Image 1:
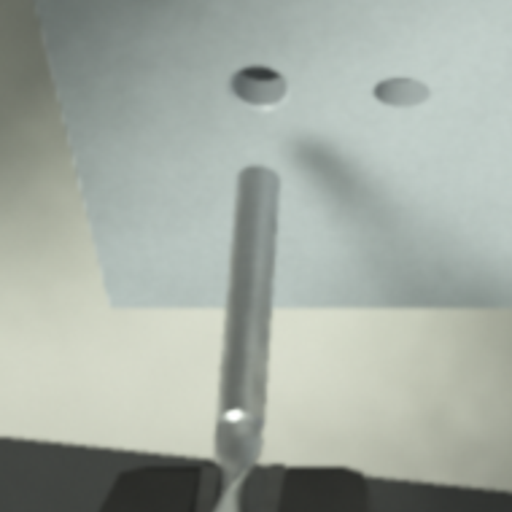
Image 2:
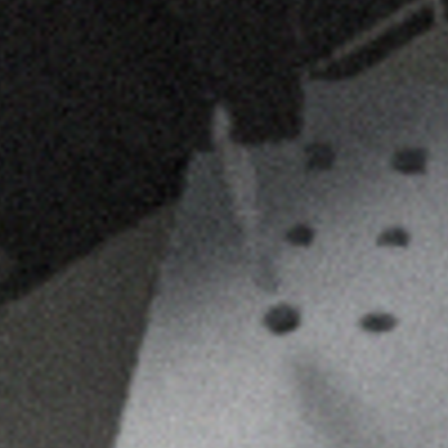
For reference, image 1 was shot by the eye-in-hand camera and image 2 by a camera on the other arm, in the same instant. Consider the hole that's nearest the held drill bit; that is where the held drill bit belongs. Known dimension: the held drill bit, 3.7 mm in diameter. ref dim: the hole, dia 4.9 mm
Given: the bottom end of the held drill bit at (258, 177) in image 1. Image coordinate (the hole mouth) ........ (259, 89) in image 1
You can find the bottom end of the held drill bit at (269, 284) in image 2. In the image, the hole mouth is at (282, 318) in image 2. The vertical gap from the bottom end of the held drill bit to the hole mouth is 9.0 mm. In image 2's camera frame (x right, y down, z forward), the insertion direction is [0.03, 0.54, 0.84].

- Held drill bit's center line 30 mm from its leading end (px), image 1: (236, 466)
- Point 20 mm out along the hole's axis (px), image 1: (247, 259)
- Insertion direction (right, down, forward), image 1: [-0.09, -0.81, 0.58]
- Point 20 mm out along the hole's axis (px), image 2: (254, 213)
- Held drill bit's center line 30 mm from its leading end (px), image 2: (223, 113)
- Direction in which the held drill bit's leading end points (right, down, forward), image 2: [0.03, 0.54, 0.84]
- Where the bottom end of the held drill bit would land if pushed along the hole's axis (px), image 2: (281, 330)
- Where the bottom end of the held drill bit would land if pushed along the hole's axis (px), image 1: (263, 104)
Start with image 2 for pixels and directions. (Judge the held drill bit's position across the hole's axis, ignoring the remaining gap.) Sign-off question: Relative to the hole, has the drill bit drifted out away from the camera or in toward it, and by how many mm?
In toward the camera, 2 mm
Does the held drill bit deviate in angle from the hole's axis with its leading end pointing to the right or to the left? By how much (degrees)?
0°
